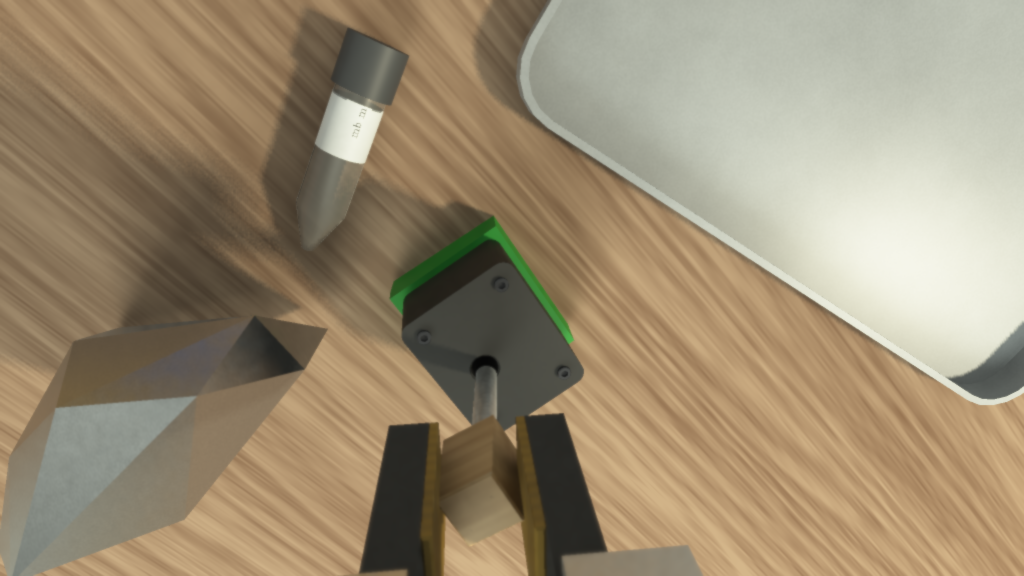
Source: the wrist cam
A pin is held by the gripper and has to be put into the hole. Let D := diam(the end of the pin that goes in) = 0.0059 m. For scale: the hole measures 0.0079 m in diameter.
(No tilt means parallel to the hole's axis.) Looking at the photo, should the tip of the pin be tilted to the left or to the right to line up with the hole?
To the left.
